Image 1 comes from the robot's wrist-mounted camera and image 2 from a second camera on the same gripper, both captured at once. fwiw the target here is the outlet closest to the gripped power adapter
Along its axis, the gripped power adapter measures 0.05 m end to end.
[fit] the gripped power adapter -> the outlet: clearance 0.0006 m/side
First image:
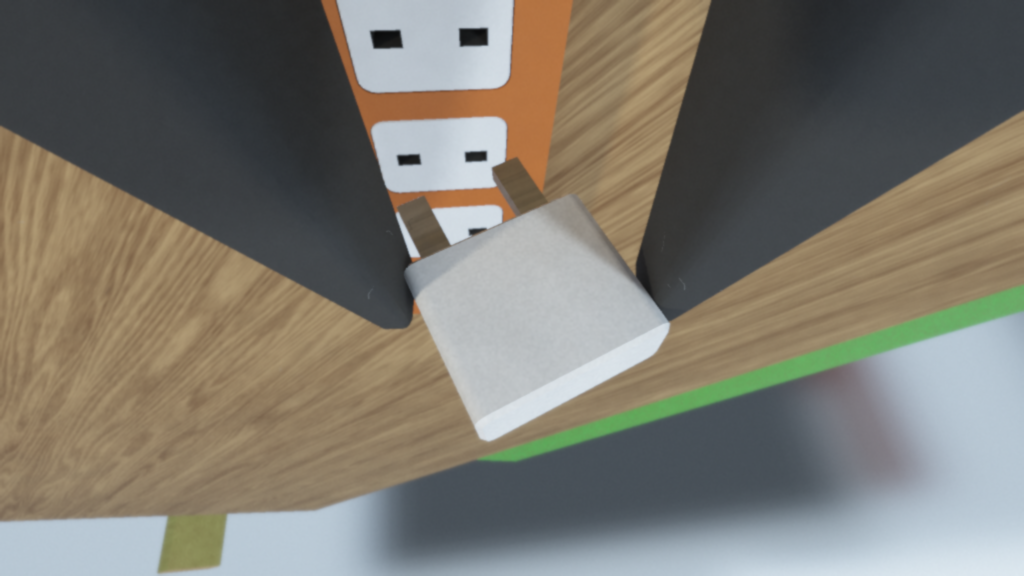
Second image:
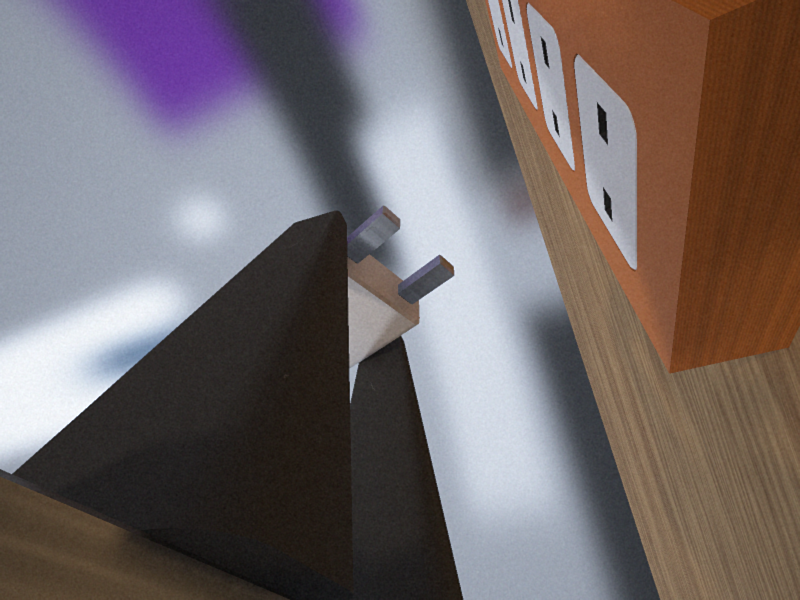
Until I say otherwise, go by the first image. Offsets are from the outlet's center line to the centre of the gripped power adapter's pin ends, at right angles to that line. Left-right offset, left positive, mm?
-4.1 mm
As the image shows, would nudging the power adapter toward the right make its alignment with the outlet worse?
Yes
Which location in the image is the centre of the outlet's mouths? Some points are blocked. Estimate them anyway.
[430, 38]
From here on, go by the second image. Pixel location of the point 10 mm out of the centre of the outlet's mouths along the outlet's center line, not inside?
[560, 183]
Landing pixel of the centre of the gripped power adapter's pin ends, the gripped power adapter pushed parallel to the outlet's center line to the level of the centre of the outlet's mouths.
[602, 176]
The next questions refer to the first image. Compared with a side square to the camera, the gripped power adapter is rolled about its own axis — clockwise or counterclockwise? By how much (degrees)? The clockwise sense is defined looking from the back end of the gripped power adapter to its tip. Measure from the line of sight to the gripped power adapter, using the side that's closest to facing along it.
clockwise, 12°
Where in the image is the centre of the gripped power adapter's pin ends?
[458, 185]
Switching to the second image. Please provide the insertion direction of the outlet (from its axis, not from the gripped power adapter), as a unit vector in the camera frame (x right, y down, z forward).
[0.92, -0.29, -0.28]
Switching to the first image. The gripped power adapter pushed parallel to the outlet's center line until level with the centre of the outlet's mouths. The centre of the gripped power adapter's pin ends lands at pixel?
[447, 45]
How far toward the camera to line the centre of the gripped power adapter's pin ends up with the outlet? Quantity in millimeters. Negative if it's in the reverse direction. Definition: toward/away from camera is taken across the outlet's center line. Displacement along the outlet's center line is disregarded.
2.2
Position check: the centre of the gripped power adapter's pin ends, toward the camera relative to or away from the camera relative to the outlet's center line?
away
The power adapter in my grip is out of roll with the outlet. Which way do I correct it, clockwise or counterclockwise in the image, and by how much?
Clockwise, by 5°.
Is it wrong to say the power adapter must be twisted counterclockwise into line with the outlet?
Yes
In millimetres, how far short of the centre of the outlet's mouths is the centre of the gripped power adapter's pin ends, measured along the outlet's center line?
46.2 mm
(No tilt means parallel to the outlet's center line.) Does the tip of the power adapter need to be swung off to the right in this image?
Yes.
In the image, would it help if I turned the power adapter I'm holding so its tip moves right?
Yes
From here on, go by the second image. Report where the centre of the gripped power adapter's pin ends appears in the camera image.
[421, 241]
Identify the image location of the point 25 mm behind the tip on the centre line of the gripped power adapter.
[360, 289]
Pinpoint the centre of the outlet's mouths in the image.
[605, 167]
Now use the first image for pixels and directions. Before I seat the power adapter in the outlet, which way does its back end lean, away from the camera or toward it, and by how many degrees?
Toward the camera, by 2 degrees.
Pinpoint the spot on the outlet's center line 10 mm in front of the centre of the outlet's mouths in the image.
[432, 64]
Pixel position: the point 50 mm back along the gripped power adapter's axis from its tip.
[575, 384]
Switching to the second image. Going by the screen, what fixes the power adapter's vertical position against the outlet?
Bring it higher
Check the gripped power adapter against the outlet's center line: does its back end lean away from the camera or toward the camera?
away
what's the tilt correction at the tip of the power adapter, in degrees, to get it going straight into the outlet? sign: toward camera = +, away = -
-12°
